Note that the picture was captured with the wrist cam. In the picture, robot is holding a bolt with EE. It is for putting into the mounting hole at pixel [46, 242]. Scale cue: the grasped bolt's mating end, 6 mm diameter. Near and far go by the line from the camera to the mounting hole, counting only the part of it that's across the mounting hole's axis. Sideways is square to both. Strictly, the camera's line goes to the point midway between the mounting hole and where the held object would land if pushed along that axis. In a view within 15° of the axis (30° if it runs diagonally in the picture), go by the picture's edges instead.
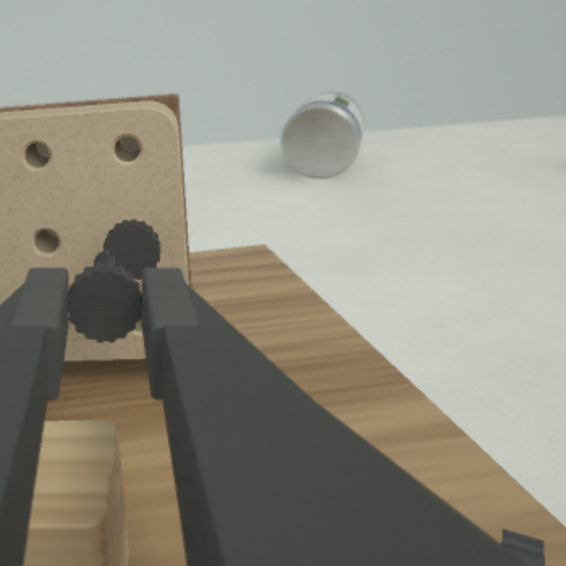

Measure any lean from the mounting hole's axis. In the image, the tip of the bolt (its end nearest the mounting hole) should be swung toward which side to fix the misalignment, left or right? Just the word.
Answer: right

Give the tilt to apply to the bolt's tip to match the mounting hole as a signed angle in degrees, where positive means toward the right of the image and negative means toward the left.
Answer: +4°

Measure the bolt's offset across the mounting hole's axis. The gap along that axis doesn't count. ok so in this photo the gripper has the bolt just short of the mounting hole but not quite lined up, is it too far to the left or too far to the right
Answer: too far to the right

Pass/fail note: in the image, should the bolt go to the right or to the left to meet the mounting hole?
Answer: To the left

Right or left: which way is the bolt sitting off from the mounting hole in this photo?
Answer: right

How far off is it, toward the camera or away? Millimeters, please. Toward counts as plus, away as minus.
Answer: +11 mm

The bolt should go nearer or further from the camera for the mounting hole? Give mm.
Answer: Further, 11 mm.

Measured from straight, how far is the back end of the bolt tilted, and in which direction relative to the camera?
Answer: 4°, toward the camera

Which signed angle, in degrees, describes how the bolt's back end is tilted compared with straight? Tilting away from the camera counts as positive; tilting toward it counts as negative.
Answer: -4°
